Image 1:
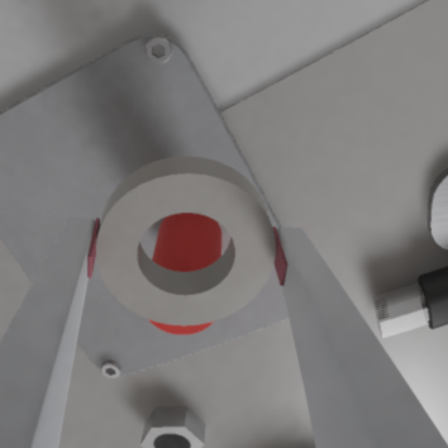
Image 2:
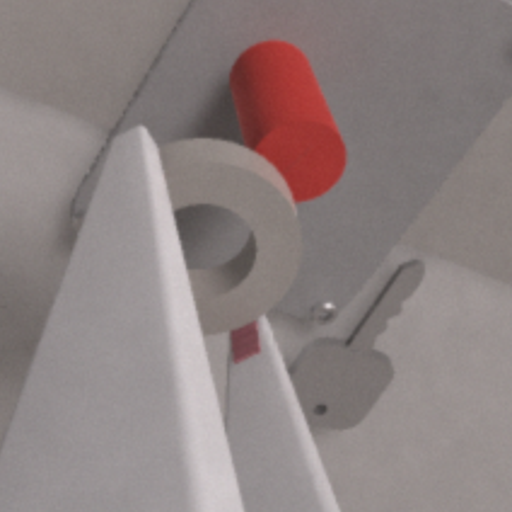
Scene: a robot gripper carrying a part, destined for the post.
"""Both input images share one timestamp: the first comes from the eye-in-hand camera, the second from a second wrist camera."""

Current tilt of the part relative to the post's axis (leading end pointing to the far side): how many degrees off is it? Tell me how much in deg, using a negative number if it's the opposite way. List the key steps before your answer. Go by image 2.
Leading end at (199,225)
10 mm back along its center line: (201,256)
If it were straight, that would be at (204,260)
The difference has a component of 4.4 px to the near side
At about 4.57 px/mm, that's 4.4 / 4.57 = 1.0 mm
Its back end leans asin(1.0 / 10) = 6° that way, so its leading end points to the far side
Final answer: 6
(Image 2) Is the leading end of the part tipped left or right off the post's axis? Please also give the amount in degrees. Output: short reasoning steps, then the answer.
Leading end at (199,225)
10 mm back along its center line: (201,256)
If it were straight, that would be at (204,260)
The difference has a component of 1.7 px left
At about 5.81 px/mm, that's 1.7 / 5.81 = 0.3 mm
Its back end leans asin(0.3 / 10) = 2° that way, so its leading end points right
Final answer: Right, 2°
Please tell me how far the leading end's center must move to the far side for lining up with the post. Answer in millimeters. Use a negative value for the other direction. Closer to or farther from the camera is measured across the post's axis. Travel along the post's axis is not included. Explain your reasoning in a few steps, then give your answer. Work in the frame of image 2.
Image 2: leading end at (199,225), post at (299,162)
Image 1: leading end at (185,233), post at (180,305)
Let g be the gap along the axis, d the offset away from image 2's camera, and s the offset to the right in image 2
s ≈ -20.5 mm
In image 2 it looks 4.8 mm out along the axis: 0.58 g + 0.81 d + 0.09 s = 4.8
In image 1 it looks -15.1 mm out along the axis: 0.6 g - 0.18 d + 0.78 s = -15.1
Solving: g = 3.2 mm, d = 5.9 mm
Final answer: -5.9
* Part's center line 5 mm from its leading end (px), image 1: (185,246)
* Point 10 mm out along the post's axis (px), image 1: (176,332)
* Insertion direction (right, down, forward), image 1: [0.12, -0.30, 0.95]
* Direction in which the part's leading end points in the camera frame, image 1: [0.02, -0.30, 0.95]
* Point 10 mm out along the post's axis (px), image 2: (310,194)
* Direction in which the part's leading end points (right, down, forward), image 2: [-0.10, -0.38, 0.92]
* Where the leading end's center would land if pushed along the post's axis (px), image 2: (197,214)
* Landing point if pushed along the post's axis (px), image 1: (186,226)
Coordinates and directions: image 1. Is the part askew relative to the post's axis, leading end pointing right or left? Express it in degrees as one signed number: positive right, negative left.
-6
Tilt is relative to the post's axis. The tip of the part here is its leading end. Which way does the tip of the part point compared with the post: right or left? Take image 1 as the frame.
Left
